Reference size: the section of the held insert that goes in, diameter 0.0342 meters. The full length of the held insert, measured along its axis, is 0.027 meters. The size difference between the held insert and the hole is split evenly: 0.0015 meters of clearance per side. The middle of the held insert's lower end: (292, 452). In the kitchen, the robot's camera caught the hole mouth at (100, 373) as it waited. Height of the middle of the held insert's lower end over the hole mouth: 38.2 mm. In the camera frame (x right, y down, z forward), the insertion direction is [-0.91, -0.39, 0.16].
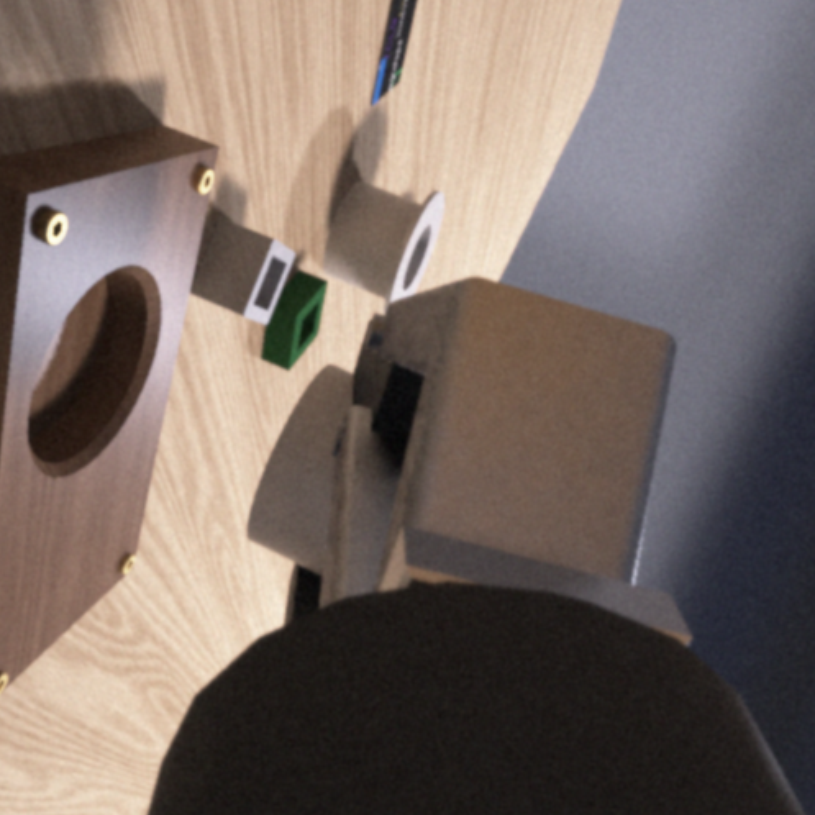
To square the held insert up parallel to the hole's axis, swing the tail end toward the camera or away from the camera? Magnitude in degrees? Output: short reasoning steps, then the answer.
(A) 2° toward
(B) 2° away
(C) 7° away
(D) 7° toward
If it were straight, the held insert would be seen about 77° from end-on
It's seen about 79° from end-on
Its tail end leans 79 - 77 = 2° away from the camera, so its leading end points toward the camera
Final answer: A
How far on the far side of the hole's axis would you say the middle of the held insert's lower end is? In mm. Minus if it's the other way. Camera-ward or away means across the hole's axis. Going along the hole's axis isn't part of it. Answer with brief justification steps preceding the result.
Leading end at (292, 452), hole at (100, 373)
Gap along the axis ≈ 38.2 mm
Pushed straight in, it lands at (105, 369)
Its miss has a component of 3.0 px away from the camera
Scale that way ≈ 2.45 px/mm
Offset = 3.0 / 2.45 = 1.2 mm
Final answer: 1.2
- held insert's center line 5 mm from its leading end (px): (318, 464)
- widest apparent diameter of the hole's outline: 207 px
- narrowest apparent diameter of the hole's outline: 92 px
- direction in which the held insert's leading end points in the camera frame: [-0.90, -0.42, 0.12]
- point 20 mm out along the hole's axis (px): (197, 416)
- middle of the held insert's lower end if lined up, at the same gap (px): (289, 456)
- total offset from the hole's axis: 1.6 mm
